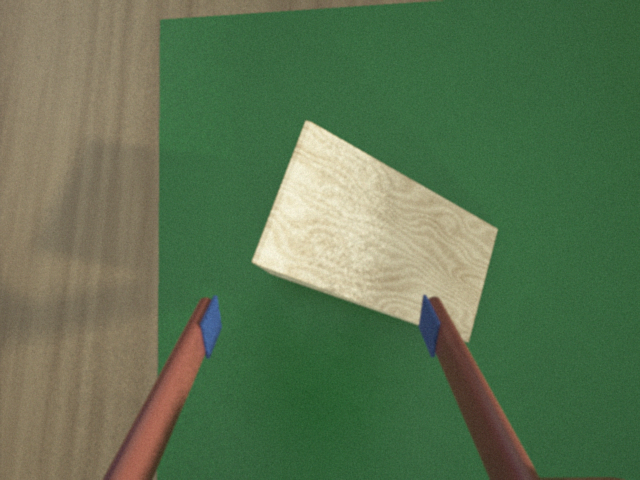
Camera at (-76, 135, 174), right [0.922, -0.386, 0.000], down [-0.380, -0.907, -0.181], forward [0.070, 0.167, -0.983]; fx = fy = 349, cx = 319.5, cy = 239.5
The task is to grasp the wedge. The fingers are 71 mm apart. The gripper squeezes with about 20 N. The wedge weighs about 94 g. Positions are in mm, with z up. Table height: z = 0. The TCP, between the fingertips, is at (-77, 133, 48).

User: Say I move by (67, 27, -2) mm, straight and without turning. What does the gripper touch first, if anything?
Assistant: The wedge
